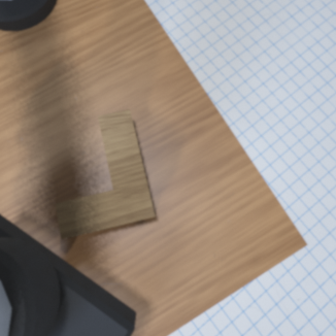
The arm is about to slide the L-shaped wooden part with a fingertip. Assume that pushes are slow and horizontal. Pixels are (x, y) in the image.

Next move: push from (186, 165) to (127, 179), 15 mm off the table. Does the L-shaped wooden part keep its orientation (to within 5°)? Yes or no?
Yes
